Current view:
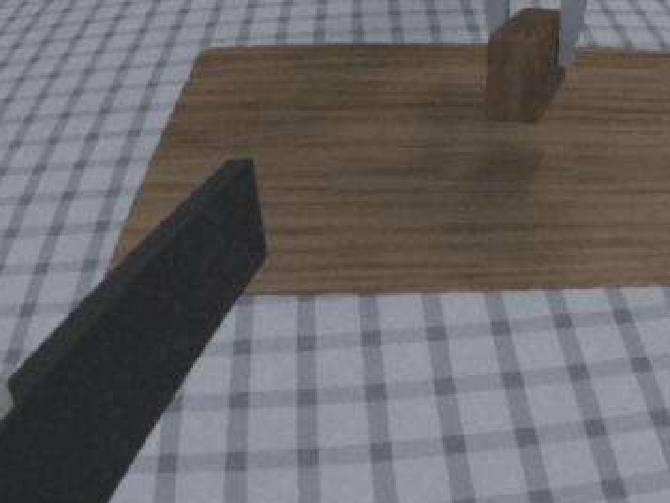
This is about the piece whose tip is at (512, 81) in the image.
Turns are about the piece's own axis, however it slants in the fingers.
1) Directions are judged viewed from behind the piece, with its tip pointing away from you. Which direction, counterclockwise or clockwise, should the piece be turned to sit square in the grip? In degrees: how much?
0°
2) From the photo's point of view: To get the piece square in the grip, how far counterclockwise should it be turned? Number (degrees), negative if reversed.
0
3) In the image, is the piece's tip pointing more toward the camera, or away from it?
Toward
